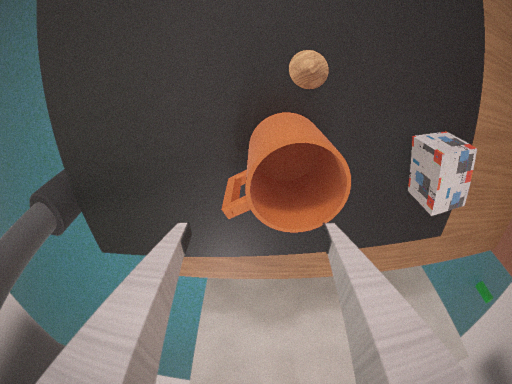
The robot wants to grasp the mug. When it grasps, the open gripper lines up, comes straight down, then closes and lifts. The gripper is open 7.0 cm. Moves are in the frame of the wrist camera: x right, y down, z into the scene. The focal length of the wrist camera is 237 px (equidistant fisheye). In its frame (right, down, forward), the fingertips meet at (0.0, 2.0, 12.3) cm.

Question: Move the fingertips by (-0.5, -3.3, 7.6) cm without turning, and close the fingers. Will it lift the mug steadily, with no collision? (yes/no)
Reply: yes

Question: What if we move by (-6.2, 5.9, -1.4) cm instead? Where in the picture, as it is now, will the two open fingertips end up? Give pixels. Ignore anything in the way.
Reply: (99, 319) and (206, 338)

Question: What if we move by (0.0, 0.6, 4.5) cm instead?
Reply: (207, 227) and (304, 227)

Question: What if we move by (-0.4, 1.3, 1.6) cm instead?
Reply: (191, 245) and (306, 246)

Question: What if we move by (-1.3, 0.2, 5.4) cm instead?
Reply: (193, 219) and (284, 220)
